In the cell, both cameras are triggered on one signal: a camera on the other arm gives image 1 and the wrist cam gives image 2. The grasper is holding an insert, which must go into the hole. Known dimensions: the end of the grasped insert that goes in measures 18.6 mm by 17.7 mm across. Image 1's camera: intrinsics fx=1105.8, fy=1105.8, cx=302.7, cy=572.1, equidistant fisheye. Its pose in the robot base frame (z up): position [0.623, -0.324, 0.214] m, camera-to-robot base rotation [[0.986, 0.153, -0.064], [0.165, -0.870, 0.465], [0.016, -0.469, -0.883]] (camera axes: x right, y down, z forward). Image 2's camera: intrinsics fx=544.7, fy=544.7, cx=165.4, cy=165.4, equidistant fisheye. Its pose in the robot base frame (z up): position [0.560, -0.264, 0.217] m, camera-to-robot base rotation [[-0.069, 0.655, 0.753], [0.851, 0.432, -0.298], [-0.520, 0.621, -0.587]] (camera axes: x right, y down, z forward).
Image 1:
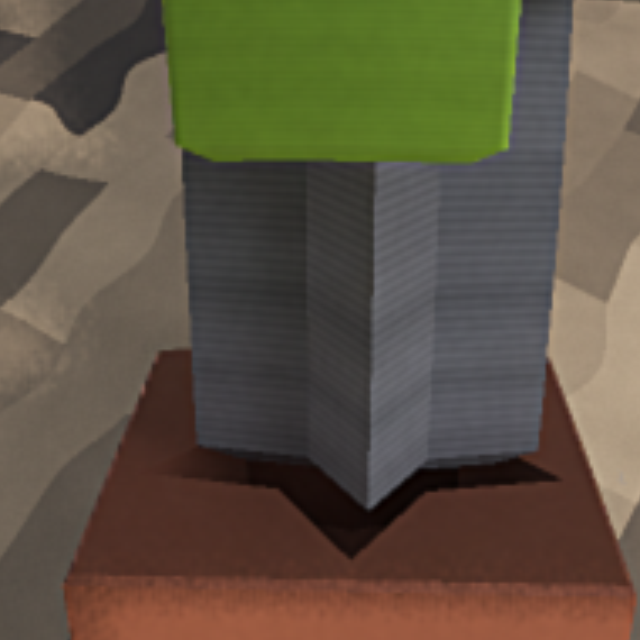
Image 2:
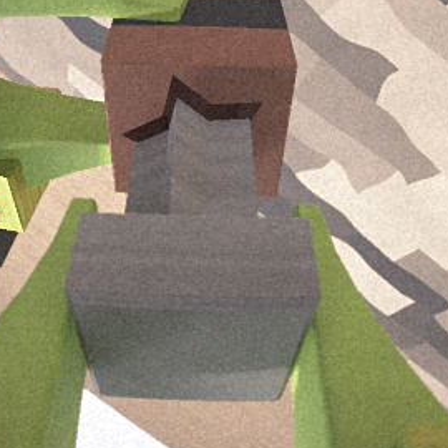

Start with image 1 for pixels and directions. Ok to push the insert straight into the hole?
Yes. It's lined up and straight, so push it straight in.
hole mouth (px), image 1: (352, 443)
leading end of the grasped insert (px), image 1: (367, 441)
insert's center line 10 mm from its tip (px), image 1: (370, 275)
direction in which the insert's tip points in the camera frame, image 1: [0.01, 0.83, 0.56]
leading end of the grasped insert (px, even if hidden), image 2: (196, 141)
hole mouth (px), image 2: (197, 136)
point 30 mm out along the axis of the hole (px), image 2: (192, 297)
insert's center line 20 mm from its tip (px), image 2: (194, 239)
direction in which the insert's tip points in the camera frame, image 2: [0.06, -0.68, 0.73]
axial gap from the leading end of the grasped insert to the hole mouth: 0.2 mm
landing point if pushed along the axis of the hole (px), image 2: (196, 140)
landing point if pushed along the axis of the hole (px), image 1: (366, 443)
